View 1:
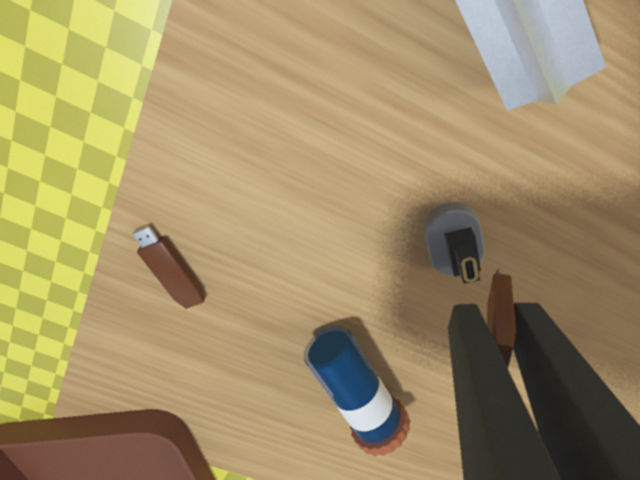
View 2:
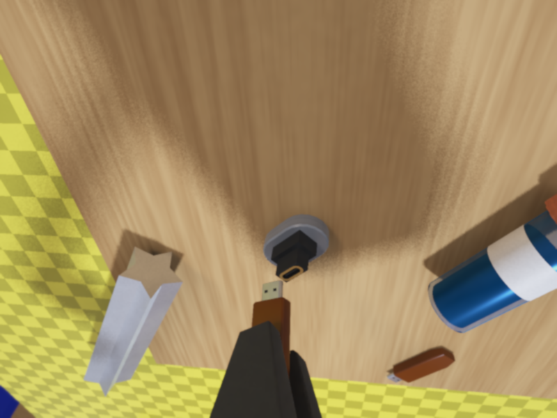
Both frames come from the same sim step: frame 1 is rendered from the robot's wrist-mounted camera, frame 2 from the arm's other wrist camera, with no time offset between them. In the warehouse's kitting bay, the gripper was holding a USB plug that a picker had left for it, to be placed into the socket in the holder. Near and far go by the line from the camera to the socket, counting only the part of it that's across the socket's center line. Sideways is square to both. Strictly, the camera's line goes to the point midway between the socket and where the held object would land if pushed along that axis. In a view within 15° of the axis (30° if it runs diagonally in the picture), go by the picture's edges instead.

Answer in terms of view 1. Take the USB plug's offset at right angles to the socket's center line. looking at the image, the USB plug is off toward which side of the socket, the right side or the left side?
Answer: the right side
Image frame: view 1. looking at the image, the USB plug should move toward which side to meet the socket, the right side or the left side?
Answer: the left side
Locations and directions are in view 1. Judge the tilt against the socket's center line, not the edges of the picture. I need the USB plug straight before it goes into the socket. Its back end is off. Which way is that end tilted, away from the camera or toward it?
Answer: Toward the camera.
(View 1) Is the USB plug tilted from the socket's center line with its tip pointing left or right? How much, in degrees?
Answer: Right, 12°
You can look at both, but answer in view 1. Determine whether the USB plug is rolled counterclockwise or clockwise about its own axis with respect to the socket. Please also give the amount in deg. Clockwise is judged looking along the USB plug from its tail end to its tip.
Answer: Clockwise, 16°
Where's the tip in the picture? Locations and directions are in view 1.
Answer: (498, 278)
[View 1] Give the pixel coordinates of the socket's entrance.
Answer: (470, 269)
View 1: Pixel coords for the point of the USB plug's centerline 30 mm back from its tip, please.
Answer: (500, 334)
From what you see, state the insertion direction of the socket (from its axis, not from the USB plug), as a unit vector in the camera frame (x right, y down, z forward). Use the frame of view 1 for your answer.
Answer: [0.04, -0.53, 0.85]
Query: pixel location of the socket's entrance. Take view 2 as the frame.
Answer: (291, 273)
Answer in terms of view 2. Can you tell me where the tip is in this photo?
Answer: (272, 282)
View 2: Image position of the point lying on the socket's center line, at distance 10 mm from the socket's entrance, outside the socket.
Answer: (288, 295)
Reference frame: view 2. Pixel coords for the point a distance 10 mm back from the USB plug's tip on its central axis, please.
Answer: (271, 310)
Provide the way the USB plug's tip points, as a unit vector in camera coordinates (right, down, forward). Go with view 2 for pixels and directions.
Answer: [0.03, -0.83, 0.56]
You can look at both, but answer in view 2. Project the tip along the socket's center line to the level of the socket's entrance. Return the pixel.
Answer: (275, 264)
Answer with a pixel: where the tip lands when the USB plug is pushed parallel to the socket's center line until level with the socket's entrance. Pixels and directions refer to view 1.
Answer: (491, 263)
